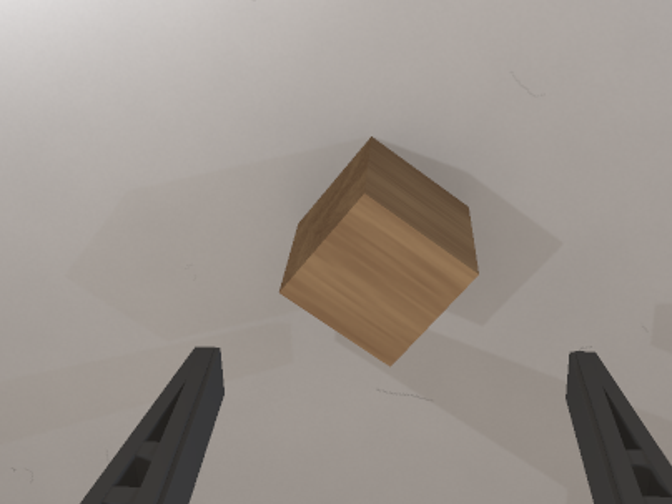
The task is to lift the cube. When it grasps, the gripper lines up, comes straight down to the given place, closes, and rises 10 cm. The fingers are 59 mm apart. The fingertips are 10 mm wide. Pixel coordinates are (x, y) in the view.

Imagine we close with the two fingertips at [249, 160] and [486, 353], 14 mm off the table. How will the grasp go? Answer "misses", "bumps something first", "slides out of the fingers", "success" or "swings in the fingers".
success
